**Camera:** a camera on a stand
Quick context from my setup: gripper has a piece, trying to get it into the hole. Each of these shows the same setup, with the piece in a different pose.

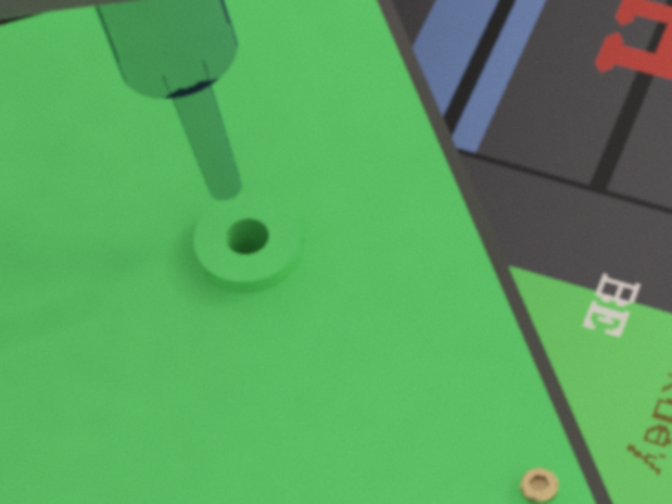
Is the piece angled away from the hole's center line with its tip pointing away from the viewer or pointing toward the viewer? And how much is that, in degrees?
6° toward

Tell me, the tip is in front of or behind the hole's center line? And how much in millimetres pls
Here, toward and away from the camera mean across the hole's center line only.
0.9 mm behind

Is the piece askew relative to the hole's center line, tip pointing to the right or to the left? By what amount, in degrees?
5° right
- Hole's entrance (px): [247, 236]

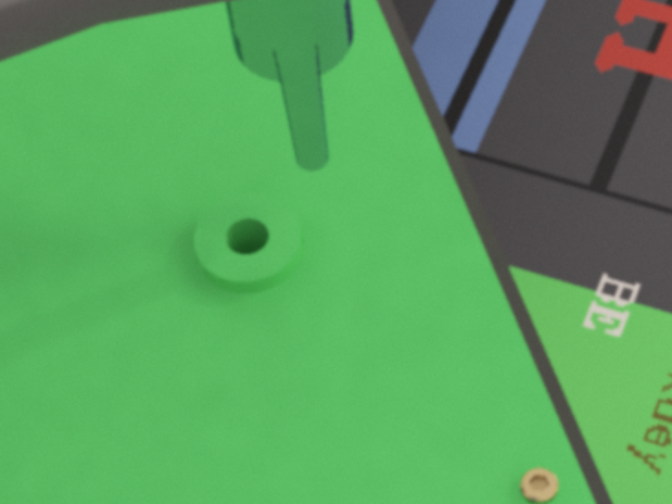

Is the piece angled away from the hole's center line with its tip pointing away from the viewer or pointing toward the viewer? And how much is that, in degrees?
0°

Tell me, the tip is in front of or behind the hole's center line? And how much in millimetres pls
2.8 mm behind

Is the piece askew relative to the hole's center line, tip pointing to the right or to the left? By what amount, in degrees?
0°
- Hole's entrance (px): [247, 236]
